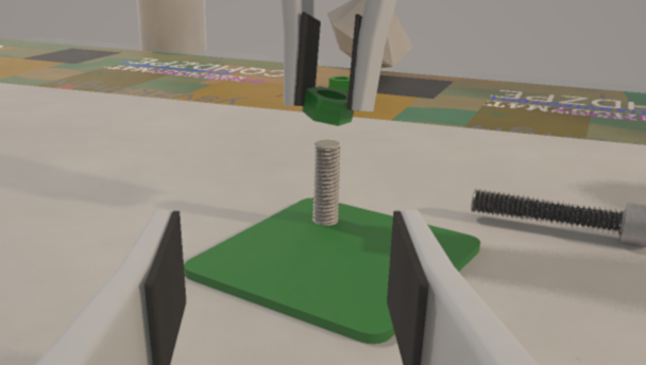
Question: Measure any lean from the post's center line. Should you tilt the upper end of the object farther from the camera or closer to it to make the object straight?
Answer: farther
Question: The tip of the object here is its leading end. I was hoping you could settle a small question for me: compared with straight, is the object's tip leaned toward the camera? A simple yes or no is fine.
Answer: No
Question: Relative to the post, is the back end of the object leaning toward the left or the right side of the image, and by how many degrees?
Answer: Toward the right side, 11 degrees
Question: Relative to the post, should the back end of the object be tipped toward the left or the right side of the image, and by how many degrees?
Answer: Toward the left side, 11 degrees
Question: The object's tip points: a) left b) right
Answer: a
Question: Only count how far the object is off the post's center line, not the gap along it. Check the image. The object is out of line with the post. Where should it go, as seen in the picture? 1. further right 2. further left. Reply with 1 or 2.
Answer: 1
